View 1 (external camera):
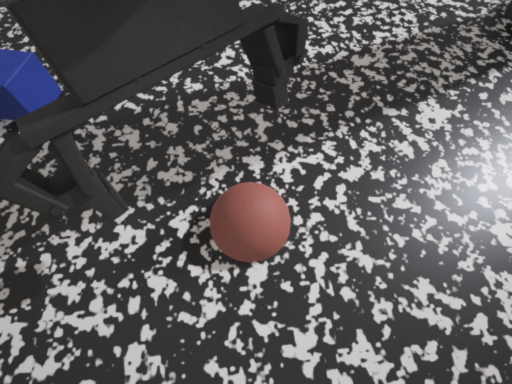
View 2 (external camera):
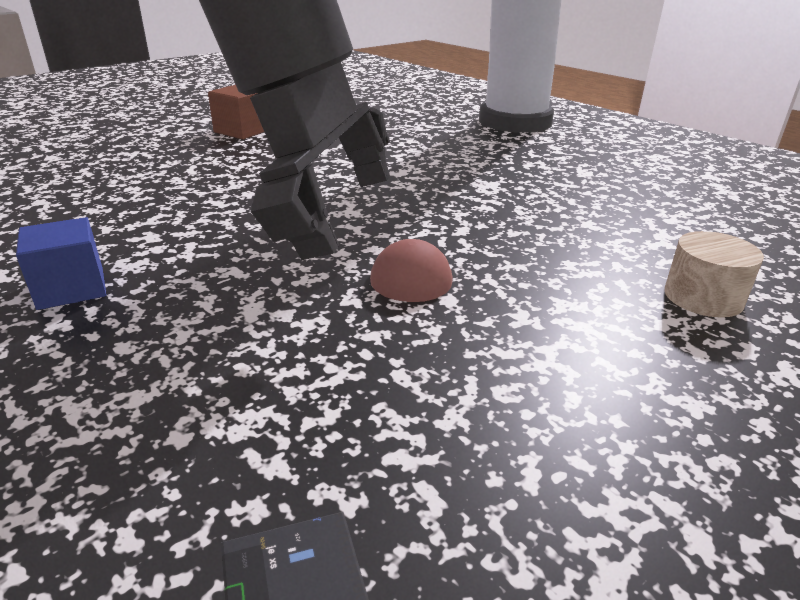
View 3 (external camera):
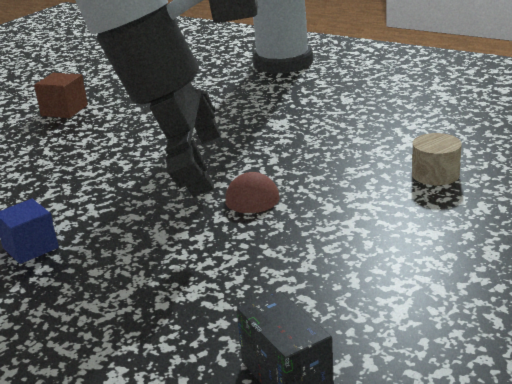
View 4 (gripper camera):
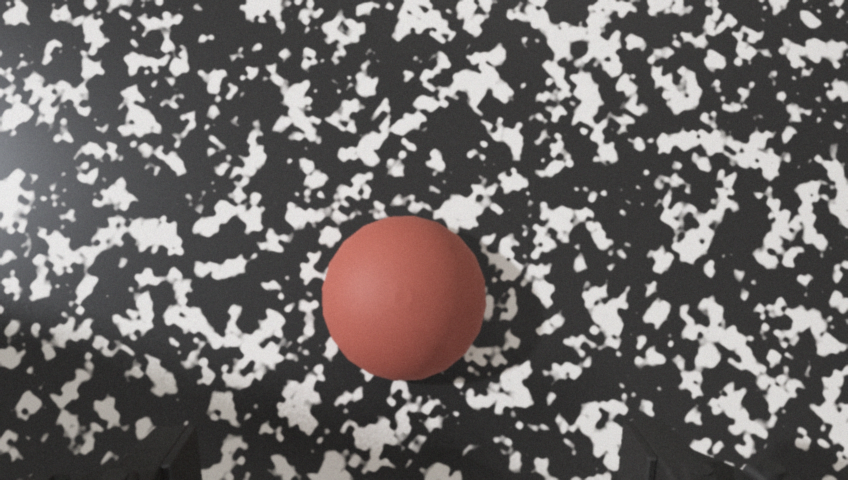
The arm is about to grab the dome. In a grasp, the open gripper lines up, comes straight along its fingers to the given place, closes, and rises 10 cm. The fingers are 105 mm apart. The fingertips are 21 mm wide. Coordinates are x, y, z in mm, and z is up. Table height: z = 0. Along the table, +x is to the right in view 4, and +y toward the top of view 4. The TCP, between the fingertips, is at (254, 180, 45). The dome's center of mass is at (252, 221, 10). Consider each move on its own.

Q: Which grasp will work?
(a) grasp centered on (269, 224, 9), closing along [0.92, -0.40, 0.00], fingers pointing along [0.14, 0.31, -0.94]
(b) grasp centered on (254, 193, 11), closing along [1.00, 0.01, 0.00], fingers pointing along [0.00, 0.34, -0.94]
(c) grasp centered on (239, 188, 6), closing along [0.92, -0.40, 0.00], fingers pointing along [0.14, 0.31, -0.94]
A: (a)
